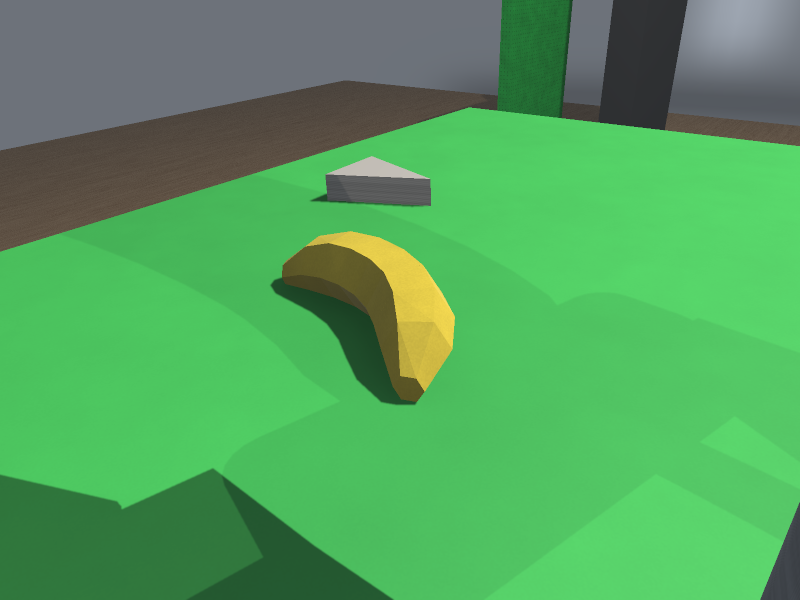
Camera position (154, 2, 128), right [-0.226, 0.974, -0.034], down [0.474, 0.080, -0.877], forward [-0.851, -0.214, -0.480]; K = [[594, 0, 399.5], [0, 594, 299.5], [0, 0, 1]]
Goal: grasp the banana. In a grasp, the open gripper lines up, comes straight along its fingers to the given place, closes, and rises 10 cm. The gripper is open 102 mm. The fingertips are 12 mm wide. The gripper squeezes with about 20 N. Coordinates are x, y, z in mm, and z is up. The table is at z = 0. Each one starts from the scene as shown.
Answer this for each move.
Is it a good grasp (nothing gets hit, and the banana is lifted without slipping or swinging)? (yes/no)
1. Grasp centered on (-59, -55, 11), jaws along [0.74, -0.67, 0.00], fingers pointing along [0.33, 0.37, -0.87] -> yes
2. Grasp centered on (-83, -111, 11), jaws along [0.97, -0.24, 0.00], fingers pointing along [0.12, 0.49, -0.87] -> no
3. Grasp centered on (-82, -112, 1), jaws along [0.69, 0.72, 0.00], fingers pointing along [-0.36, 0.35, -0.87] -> no
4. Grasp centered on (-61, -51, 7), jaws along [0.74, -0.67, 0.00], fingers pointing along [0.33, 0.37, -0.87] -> yes
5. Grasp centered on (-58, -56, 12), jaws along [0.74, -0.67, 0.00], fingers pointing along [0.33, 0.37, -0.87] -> yes
